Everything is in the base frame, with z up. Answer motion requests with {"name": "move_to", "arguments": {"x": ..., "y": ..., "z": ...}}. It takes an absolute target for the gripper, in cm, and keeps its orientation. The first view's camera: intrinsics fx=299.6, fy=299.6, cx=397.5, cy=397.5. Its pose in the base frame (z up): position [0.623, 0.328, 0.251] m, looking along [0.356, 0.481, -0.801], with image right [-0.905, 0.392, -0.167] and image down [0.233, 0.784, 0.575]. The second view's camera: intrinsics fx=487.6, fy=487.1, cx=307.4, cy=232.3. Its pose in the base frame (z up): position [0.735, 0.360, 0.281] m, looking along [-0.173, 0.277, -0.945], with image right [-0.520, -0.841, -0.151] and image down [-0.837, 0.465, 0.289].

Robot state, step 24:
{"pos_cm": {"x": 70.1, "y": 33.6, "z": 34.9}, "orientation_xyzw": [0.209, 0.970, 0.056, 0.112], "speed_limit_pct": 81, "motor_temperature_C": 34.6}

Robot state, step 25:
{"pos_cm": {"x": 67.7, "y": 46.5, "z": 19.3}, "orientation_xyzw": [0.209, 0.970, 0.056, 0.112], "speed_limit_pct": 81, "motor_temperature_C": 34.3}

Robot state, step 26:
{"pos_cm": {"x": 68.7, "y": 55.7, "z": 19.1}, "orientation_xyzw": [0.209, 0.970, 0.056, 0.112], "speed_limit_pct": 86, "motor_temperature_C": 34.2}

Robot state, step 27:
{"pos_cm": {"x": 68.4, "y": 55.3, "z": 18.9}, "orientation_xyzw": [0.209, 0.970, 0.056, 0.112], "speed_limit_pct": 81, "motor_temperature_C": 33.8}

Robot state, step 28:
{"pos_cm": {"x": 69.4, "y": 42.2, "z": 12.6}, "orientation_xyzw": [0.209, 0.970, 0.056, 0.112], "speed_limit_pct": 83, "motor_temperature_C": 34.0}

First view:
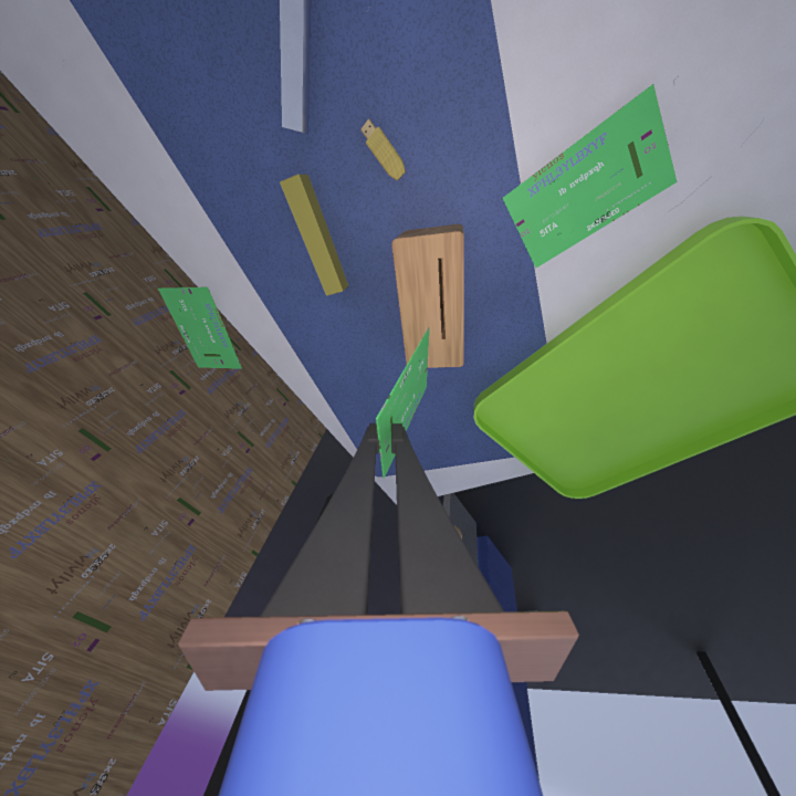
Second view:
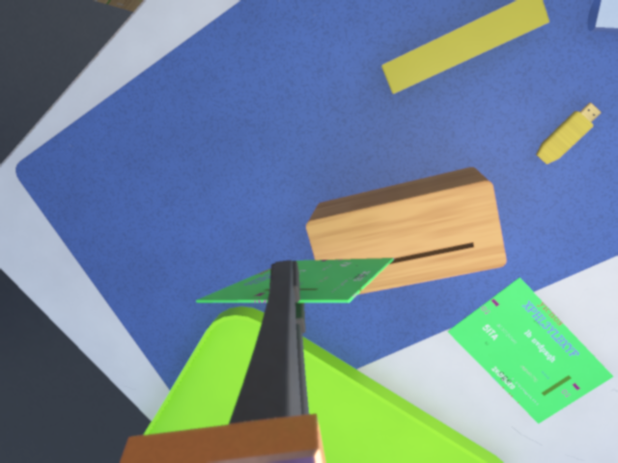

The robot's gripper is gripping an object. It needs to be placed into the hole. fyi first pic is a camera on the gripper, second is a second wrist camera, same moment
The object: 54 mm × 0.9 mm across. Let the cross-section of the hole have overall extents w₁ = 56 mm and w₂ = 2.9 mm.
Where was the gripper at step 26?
{"x": 68.7, "y": 55.7, "z": 19.1}
